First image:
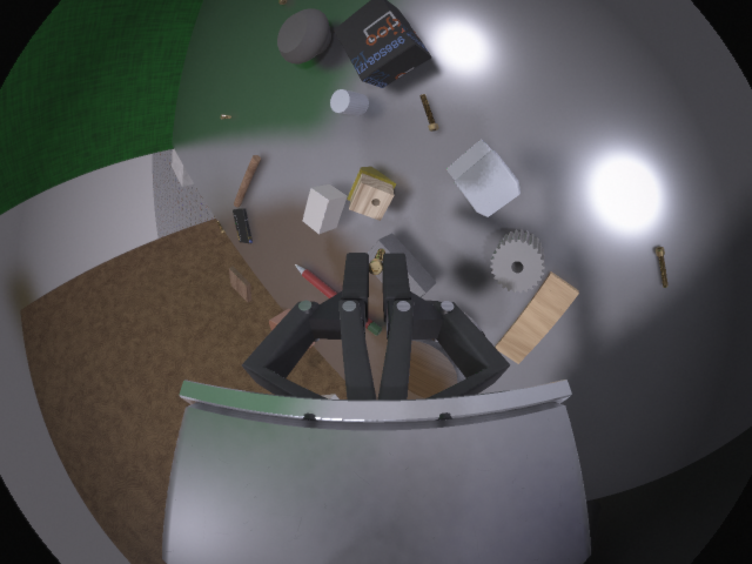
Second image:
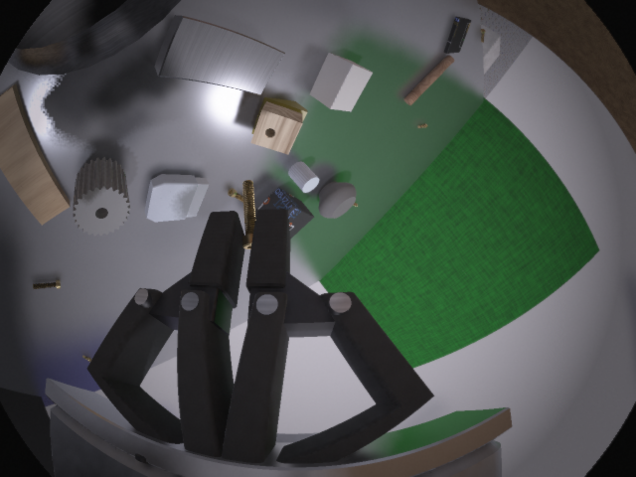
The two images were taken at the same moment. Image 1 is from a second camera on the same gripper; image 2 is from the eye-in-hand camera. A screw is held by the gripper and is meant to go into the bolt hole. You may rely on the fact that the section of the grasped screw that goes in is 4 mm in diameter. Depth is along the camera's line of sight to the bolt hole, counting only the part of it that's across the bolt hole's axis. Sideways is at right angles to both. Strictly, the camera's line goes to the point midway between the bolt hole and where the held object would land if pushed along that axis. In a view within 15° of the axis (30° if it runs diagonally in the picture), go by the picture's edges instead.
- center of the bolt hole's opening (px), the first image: (376, 202)
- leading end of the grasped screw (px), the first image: (381, 251)
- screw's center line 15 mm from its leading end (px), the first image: (377, 261)
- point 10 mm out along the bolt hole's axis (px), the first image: (376, 210)
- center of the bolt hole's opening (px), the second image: (269, 133)
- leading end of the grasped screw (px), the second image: (248, 182)
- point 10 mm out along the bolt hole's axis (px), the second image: (267, 141)
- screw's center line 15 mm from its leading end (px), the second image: (250, 220)
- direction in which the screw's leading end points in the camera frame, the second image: [-0.17, -0.94, 0.28]
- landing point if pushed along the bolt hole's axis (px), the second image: (265, 130)
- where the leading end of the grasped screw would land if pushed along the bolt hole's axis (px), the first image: (379, 205)
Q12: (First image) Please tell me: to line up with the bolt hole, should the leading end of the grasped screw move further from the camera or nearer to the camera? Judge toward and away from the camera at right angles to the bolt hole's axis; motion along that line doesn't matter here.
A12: nearer
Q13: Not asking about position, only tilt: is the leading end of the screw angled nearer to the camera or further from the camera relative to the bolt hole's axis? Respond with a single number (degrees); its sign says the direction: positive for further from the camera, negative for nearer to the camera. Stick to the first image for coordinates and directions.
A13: 23
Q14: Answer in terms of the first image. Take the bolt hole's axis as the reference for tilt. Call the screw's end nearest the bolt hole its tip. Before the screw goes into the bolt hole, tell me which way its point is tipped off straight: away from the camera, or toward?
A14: Away
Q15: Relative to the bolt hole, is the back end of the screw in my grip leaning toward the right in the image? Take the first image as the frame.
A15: No
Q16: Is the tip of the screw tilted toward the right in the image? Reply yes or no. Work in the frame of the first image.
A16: yes
